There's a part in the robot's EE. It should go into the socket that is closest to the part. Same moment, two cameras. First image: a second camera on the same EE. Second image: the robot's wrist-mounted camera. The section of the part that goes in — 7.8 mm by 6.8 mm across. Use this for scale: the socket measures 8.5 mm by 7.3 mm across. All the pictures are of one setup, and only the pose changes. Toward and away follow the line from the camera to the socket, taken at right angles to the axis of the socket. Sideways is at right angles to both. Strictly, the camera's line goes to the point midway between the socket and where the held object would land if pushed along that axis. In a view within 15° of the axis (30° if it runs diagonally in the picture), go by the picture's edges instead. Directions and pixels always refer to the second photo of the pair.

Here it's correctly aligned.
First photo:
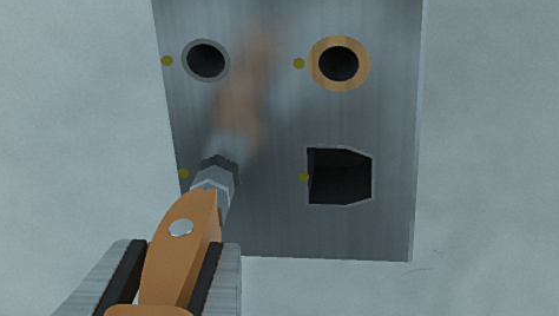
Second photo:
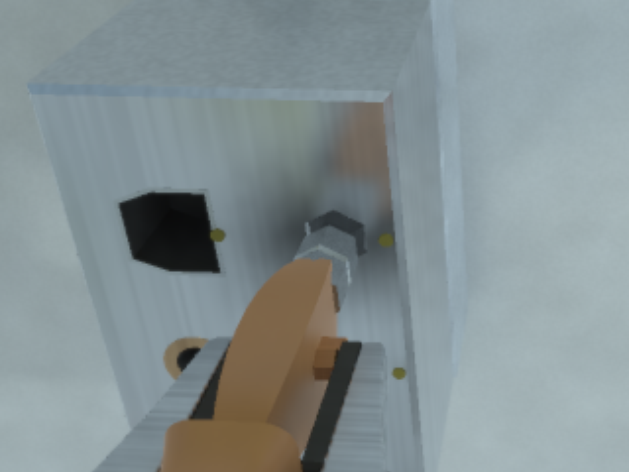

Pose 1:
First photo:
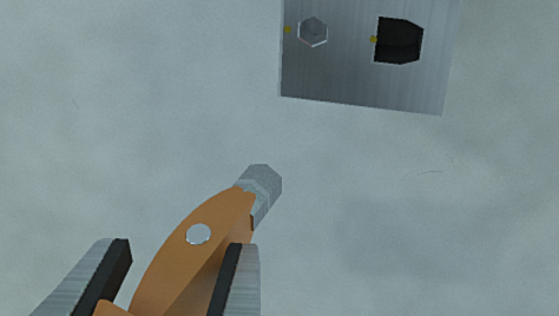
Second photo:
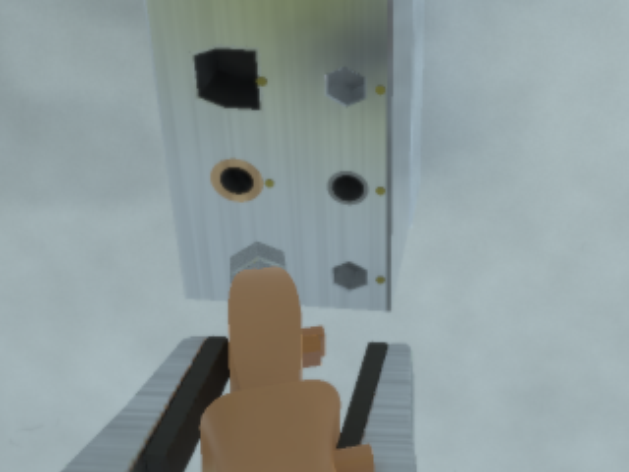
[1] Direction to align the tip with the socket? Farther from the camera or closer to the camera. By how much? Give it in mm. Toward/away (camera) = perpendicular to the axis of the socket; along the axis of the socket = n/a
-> Farther, 4.0 mm
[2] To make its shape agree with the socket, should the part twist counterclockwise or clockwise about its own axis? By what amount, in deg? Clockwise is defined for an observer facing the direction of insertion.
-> Counterclockwise, 2°

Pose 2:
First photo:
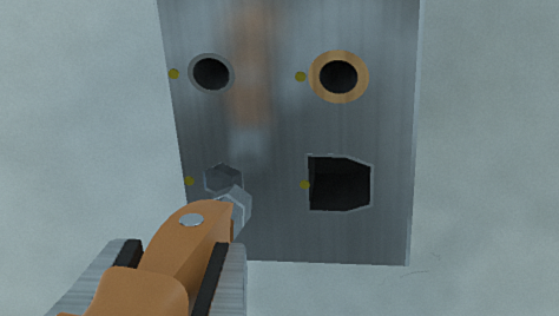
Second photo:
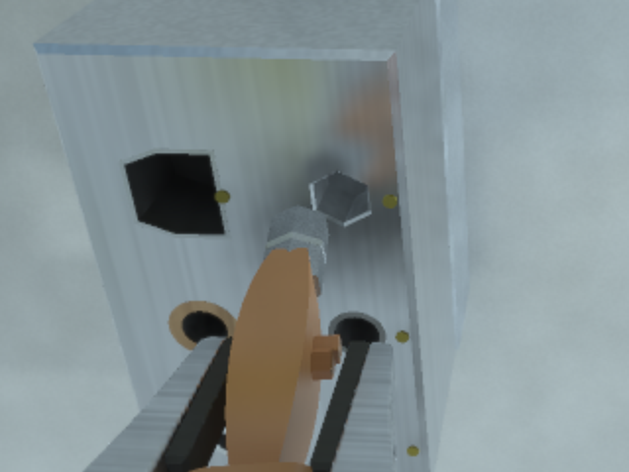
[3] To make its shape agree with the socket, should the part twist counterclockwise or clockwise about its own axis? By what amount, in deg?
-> Counterclockwise, 3°

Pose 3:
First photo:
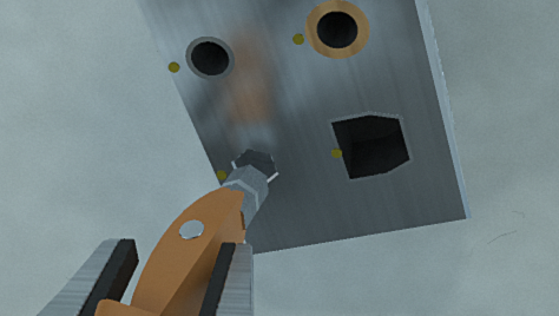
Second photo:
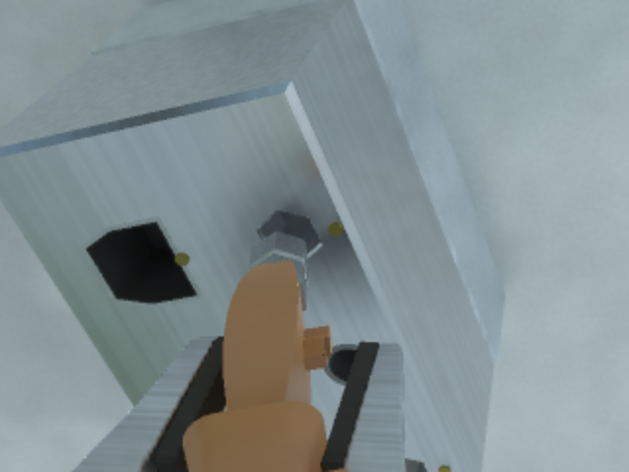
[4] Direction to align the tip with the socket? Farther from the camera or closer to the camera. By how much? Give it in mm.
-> Closer, 0.1 mm
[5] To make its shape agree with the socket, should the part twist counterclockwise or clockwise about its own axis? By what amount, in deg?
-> Counterclockwise, 15°

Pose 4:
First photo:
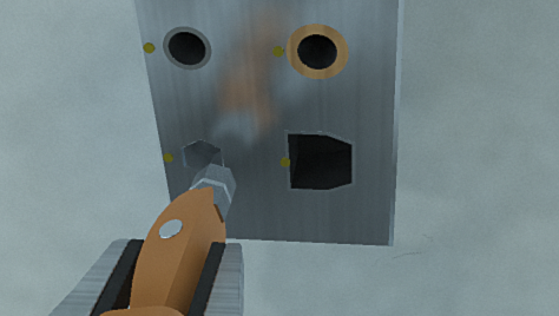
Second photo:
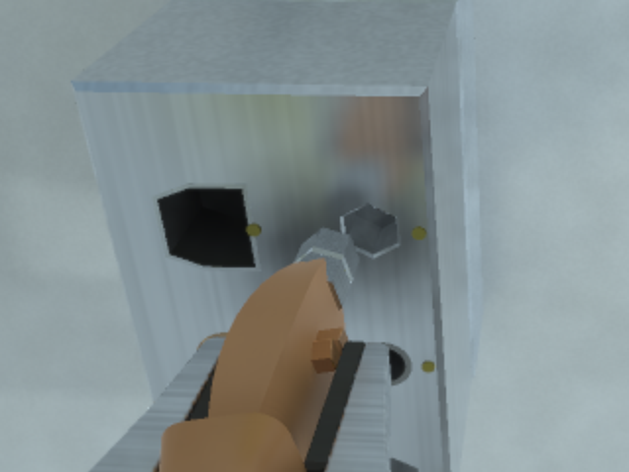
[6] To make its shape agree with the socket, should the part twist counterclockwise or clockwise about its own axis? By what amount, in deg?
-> Clockwise, 13°
